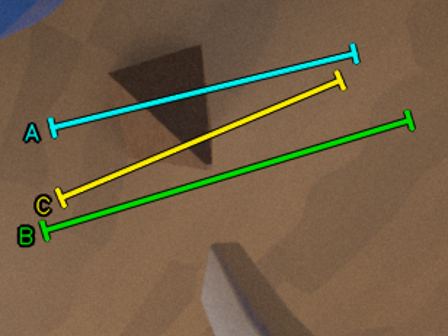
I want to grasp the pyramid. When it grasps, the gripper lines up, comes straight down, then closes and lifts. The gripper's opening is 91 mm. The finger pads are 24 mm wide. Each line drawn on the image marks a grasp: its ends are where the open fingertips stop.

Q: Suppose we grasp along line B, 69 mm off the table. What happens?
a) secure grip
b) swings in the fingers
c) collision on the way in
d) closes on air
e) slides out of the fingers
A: d
